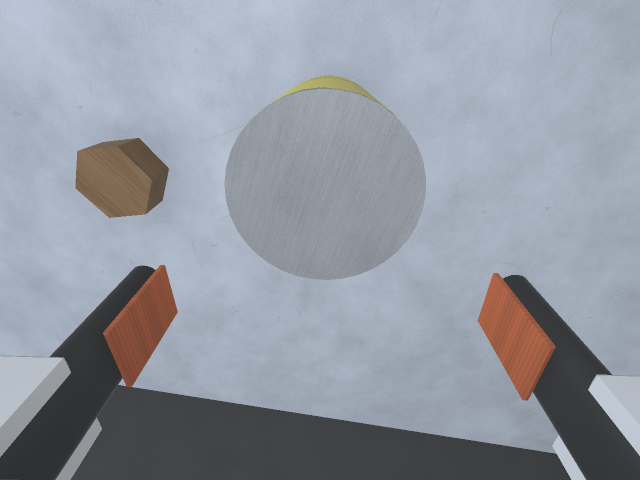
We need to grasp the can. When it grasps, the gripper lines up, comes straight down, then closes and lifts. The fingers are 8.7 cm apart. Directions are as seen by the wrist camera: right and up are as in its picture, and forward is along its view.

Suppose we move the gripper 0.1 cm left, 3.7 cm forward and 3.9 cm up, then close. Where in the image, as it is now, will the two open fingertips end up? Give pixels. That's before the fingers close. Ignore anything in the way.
(212, 175) and (432, 179)

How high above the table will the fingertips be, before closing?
9.9 cm

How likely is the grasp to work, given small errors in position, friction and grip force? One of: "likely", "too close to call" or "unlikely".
likely

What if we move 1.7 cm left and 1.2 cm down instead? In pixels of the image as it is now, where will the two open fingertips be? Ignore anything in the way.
(110, 329) and (421, 339)

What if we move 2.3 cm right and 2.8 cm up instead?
(254, 188) and (566, 194)
